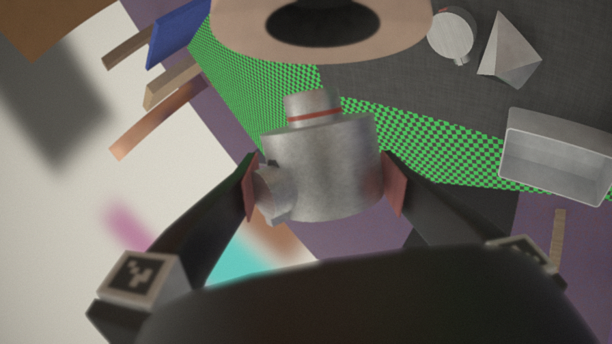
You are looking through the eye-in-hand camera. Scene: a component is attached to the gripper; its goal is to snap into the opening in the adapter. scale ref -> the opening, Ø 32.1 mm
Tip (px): (309, 91)
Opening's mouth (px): (322, 27)
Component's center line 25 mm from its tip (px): (319, 139)
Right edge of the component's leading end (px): (336, 86)
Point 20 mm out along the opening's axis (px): (325, 95)
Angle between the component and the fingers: 81°
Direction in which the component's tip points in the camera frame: [-0.20, -0.95, -0.25]
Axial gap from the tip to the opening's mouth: 0.52 cm
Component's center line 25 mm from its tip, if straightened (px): (311, 141)
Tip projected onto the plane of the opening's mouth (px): (309, 81)
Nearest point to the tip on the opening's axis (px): (323, 43)

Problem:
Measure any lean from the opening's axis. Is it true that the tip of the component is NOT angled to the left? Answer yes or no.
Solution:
no

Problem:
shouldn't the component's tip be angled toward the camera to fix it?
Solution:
no

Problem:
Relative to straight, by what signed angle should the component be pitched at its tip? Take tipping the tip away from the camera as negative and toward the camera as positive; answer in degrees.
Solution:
-10°

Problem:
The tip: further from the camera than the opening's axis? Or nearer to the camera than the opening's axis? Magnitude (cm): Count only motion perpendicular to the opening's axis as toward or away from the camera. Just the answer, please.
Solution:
Further, 6.01 cm

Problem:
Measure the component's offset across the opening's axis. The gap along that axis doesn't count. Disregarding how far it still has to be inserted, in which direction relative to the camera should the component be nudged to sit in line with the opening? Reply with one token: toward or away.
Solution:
toward
